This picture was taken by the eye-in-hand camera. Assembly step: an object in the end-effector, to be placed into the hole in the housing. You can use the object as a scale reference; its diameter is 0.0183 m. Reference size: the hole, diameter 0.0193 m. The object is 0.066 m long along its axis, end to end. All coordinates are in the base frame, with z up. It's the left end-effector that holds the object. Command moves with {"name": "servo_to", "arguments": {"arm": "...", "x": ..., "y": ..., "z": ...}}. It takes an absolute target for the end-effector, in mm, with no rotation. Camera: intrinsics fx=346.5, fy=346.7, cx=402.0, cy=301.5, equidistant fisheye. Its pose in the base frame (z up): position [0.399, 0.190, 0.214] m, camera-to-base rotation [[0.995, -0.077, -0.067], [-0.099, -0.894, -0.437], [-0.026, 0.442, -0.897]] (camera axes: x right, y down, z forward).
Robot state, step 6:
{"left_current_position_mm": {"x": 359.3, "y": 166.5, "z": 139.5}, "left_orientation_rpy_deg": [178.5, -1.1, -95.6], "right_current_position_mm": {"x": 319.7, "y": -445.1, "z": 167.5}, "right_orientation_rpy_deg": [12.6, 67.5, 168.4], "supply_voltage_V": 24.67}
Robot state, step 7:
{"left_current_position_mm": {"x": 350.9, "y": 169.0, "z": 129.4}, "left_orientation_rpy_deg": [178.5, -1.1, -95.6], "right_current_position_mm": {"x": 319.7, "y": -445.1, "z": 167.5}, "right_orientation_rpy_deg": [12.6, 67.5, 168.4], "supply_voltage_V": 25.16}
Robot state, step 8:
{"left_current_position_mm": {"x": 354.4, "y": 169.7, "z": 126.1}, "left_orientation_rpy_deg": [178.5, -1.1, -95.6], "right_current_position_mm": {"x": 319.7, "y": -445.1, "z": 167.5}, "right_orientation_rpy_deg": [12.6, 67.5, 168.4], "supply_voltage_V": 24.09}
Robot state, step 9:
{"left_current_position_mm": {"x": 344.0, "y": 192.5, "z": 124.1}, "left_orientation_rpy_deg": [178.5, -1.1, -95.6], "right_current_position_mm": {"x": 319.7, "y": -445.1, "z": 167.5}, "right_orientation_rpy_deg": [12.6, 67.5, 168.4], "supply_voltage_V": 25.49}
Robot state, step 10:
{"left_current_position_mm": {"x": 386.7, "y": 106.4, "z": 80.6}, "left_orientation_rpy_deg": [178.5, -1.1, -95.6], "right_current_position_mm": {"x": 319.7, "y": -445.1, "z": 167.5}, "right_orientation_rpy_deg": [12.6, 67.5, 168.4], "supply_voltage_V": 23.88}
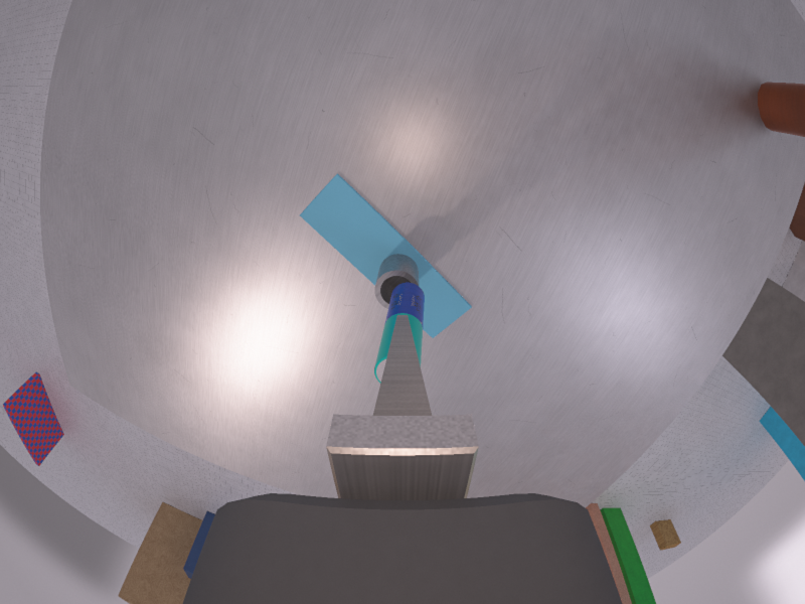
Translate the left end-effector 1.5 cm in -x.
{"name": "servo_to", "arguments": {"arm": "left", "x": 371.7, "y": 106.4, "z": 80.6}}

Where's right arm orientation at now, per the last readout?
[12.6, 67.5, 168.4]

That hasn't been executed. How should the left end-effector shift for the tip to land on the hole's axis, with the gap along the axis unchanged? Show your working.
Now at {"x": 386.7, "y": 106.4, "z": 80.6}
Move by {"x": -6.6, "y": 0.2, "z": 0.0}
x: 386.7 - 6.6 = 380.1
y: 106.4 + 0.2 = 106.6
z: 80.6 + 0.0 = 80.6
Final answer: {"name": "servo_to", "arguments": {"arm": "left", "x": 380.1, "y": 106.6, "z": 80.6}}

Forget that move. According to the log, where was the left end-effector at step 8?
{"x": 354.4, "y": 169.7, "z": 126.1}
